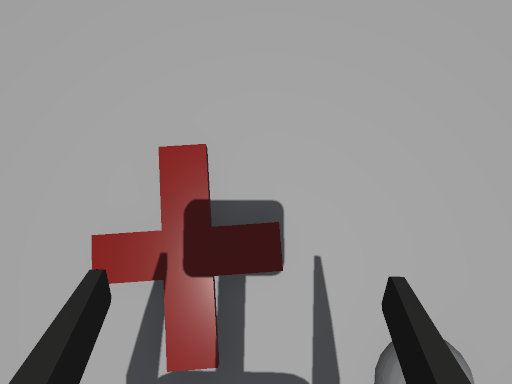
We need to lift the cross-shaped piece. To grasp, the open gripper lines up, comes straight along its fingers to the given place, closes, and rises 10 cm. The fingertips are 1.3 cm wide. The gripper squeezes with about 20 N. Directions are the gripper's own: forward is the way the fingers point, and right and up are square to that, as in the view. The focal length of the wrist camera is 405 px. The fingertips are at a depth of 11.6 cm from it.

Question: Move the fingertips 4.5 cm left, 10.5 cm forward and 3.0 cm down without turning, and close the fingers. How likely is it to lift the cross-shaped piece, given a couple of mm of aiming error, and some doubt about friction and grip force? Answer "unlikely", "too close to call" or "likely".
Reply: unlikely

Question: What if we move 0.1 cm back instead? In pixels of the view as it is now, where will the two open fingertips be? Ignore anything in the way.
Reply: [107, 286] and [386, 293]

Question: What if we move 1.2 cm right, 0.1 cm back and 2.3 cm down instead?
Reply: [156, 342] and [408, 347]
